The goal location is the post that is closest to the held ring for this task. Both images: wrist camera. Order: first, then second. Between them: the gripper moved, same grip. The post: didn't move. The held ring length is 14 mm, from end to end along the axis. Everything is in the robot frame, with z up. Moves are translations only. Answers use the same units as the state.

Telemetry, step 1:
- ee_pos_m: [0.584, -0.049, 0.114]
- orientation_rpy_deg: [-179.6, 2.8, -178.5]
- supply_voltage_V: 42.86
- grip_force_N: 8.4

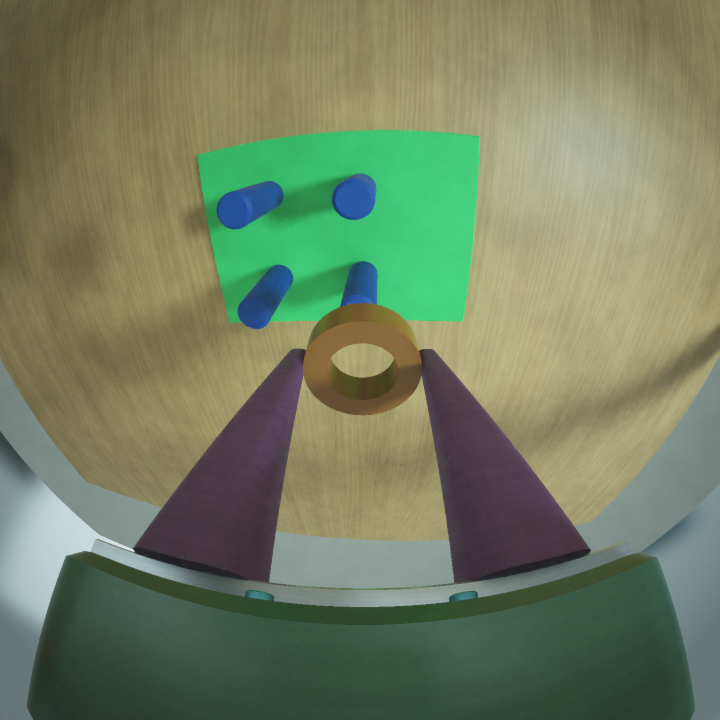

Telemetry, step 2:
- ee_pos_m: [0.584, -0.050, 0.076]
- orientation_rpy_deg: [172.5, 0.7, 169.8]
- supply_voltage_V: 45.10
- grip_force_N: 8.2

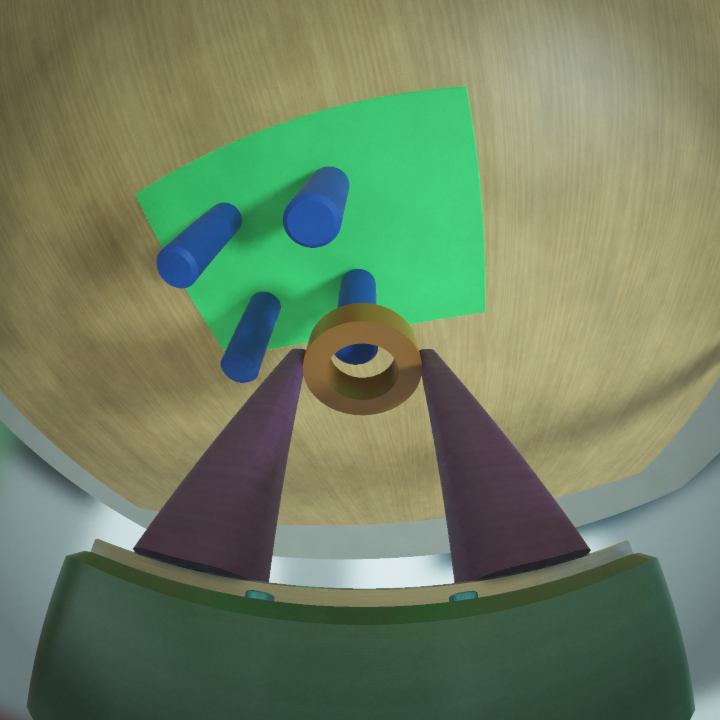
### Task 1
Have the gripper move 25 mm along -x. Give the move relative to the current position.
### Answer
[-0.025, 0.000, 0.000]
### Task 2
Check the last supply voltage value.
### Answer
45.10 V
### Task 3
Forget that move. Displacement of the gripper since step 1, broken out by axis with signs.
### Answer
[0.000, -0.001, -0.038]
